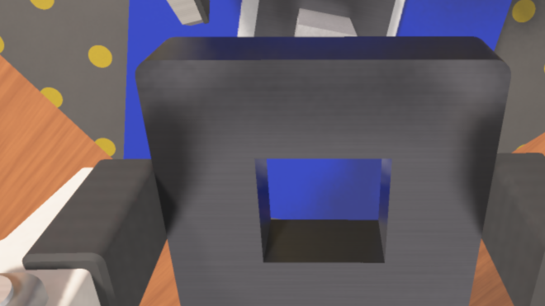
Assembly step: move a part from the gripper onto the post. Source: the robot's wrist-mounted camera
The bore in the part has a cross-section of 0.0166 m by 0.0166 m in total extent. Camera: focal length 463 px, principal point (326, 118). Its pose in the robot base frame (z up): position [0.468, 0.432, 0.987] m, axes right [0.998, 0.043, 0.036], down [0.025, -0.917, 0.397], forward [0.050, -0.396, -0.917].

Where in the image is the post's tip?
(321, 58)

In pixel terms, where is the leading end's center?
(324, 174)

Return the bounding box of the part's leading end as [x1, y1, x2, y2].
[159, 35, 488, 279]

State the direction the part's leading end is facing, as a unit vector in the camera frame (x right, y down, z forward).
[0.01, -0.44, 0.90]

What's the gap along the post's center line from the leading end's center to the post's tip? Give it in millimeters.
64.3 mm

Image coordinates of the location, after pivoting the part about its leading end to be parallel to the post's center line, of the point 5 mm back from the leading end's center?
(325, 192)

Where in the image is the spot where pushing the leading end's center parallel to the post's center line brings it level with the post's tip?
(316, 55)

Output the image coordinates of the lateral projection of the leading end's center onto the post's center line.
(334, 180)

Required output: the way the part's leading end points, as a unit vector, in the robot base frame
[0.04, 0.05, -1.00]

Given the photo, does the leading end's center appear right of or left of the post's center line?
left

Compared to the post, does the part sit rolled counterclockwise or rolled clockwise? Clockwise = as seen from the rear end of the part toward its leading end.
counterclockwise

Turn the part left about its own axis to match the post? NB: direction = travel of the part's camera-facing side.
no

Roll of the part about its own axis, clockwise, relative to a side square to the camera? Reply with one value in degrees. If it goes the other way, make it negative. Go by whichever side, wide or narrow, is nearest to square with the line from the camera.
-1

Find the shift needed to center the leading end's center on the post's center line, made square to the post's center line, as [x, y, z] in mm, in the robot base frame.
[1.5, -0.9, 0.0]

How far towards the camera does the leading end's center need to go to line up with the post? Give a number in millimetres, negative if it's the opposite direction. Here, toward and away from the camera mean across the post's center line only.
-1.1

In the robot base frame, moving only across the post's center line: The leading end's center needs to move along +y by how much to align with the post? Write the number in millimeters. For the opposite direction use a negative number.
-0.9

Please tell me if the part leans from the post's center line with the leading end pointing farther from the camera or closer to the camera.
closer

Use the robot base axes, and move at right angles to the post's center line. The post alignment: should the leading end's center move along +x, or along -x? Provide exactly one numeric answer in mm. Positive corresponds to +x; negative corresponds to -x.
1.5

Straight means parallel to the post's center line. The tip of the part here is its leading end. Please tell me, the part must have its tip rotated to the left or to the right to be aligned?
To the left.

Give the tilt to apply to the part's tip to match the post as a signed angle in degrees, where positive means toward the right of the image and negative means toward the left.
-3°
